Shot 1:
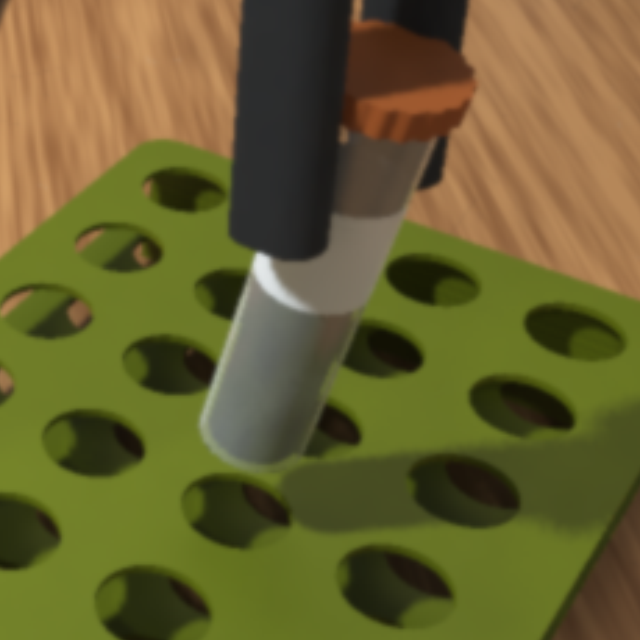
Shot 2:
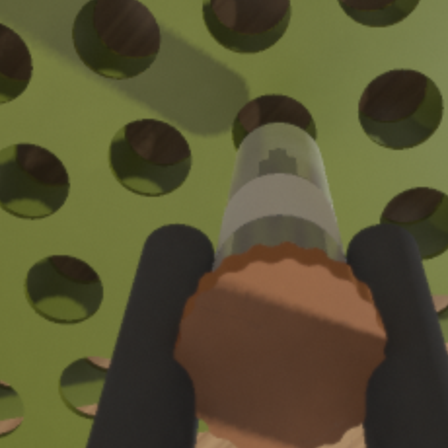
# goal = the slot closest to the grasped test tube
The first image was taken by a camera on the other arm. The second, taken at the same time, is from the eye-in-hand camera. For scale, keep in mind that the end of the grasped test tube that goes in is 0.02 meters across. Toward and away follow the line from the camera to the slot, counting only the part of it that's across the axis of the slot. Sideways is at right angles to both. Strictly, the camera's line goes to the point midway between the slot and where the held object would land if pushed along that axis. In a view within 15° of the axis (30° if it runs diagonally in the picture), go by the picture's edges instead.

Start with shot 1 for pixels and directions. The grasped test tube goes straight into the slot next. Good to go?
No. Tilt the grasped test tube's back end 6° left and 4° to the far side, pivoting on its tip. Shift the grasped test tube 1 mm to the far side. Then push it straight in.
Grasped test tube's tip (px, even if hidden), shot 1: (250, 437)
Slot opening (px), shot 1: (236, 509)
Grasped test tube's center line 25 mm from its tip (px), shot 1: (286, 343)
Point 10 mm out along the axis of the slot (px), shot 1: (244, 473)
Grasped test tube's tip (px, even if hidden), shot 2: (278, 164)
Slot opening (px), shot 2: (274, 134)
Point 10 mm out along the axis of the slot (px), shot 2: (273, 148)
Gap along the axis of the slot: 21 mm
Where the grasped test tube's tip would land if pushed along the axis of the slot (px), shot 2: (278, 132)
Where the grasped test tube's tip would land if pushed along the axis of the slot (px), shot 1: (234, 513)
